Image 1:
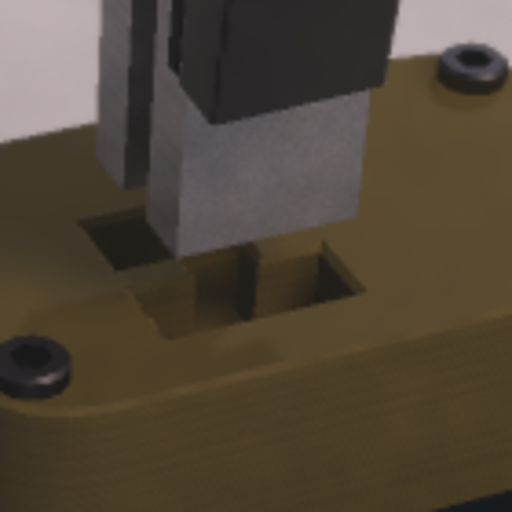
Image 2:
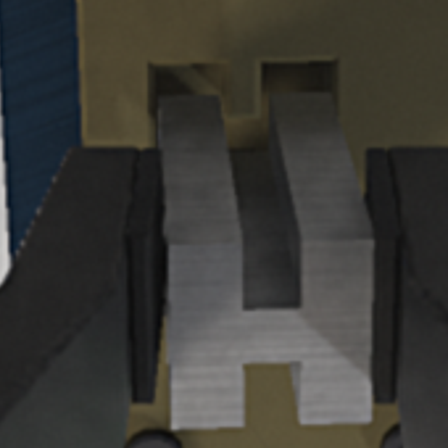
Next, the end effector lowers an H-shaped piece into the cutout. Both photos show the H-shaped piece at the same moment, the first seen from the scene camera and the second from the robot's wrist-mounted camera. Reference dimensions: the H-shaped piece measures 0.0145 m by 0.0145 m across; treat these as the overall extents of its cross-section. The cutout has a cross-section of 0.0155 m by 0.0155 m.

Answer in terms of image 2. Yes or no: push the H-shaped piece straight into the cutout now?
Yes. It's lined up and straight, so slide it straight in.
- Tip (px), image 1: (223, 186)
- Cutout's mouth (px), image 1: (218, 256)
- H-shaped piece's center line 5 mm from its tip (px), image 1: (228, 128)
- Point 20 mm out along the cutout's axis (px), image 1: (235, 23)
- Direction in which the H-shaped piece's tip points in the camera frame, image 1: [0.00, 0.77, 0.64]
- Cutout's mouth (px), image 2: (243, 148)
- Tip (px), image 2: (244, 174)
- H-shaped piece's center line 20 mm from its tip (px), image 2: (261, 272)
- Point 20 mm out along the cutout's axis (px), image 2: (259, 239)
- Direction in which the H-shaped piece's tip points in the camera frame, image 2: [-0.07, -0.41, 0.91]
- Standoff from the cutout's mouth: 7 mm
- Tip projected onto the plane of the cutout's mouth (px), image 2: (239, 146)
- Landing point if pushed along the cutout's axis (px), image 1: (218, 259)
